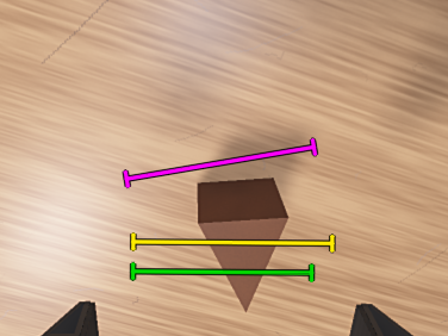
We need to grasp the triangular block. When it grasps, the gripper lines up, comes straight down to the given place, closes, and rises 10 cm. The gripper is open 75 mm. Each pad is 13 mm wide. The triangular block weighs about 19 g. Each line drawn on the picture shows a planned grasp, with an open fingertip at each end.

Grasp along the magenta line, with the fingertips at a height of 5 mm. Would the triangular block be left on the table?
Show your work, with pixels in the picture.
Open fingertips: (126, 178) and (313, 147)
Way in: clear.
Between the pads: nothing. They close 3 mm to the side of it.
Answer: Yes.
